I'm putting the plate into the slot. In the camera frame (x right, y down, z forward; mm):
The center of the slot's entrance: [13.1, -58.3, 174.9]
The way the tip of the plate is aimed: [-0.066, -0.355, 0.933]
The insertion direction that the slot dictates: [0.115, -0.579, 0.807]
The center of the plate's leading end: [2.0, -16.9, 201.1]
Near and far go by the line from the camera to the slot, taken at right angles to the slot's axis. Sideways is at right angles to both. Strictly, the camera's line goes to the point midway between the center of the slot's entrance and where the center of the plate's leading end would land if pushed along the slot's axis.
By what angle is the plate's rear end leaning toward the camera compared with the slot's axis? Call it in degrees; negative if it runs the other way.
16

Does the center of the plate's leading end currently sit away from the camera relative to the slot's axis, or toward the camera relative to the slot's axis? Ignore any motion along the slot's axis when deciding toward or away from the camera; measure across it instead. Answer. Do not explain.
away

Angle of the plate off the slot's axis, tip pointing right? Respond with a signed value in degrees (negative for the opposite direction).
-8

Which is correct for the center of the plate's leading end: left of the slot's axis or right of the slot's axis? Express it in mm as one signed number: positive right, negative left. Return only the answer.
-2.8
